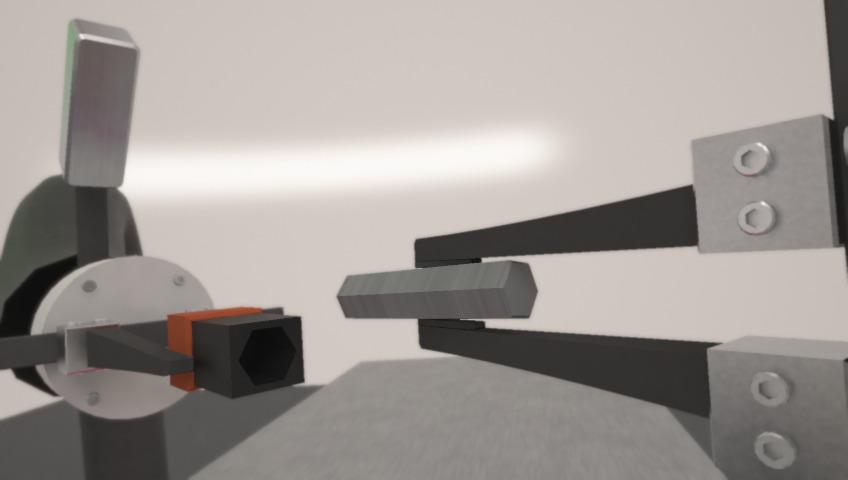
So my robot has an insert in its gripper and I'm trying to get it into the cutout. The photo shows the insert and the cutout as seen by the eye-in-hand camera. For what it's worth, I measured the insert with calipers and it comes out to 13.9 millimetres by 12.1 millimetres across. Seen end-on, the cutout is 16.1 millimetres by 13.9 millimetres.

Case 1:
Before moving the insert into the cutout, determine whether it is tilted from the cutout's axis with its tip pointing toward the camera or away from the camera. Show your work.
Tip at x=354, y=297
50 mm back along its center line: x=493, y=290
If it were straight, that would be at x=488, y=299
The difference has a component of 5.0 px away from the camera
At about 3.0 px/mm, that's 5.0 / 3.0 = 1.7 mm
Its rear end leans asin(1.7 / 50) = 2° that way, so its tip points toward the camera
Answer: Toward
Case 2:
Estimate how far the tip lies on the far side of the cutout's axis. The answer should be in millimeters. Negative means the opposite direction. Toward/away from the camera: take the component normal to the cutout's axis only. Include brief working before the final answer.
Tip at x=354, y=297, cutout at x=268, y=355
Gap along the axis ≈ 2.2 mm
Pushed straight in, it lands at x=350, y=297
Its miss has a component of 74.1 px away from the camera
Scale that way ≈ 3.2 px/mm
Offset = 74.1 / 3.2 = 23.2 mm
Answer: +23.2
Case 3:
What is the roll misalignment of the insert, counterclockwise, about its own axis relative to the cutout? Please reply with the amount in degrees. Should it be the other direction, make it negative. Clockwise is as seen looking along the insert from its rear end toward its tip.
-8
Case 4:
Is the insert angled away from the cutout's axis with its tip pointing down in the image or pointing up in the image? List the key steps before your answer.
Tip at x=354, y=297
50 mm back along its center line: x=493, y=290
If it were straight, that would be at x=488, y=299
The difference has a component of 9.5 px up in the image
At about 4.56 px/mm, that's 9.5 / 4.56 = 2.1 mm
Its rear end leans asin(2.1 / 50) = 2° that way, so its tip points down in the image
Answer: Down
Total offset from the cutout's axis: 28.9 mm
